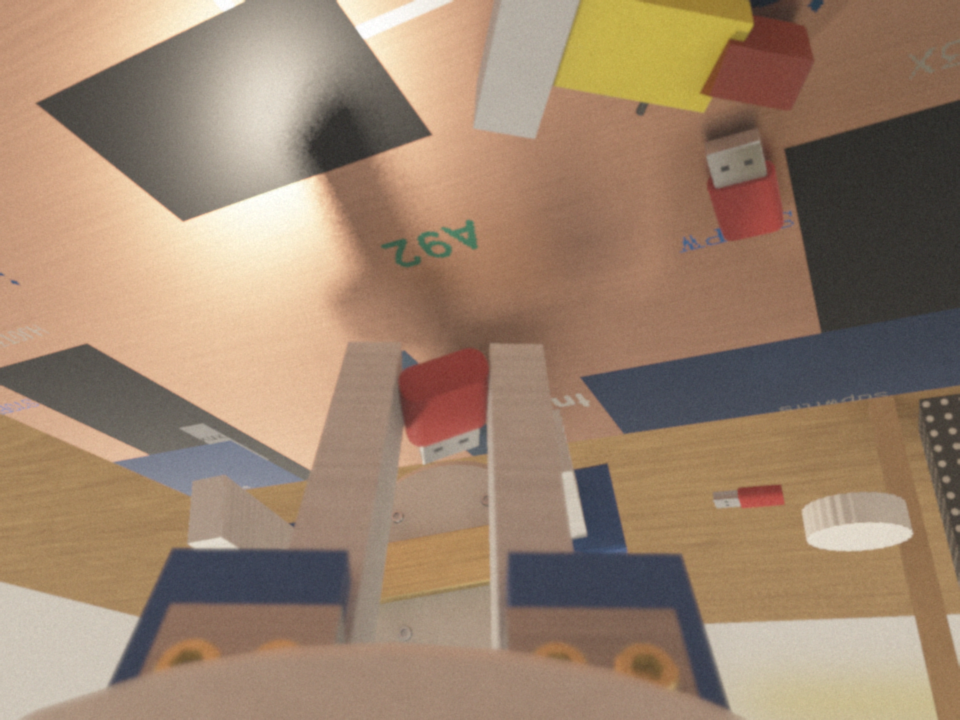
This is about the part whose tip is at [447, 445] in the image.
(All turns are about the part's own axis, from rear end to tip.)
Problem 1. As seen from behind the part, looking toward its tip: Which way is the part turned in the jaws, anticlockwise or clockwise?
anticlockwise
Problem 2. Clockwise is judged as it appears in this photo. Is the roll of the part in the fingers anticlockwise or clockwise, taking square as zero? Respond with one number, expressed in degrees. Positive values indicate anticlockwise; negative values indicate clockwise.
21
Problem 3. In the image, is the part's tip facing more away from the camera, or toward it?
away
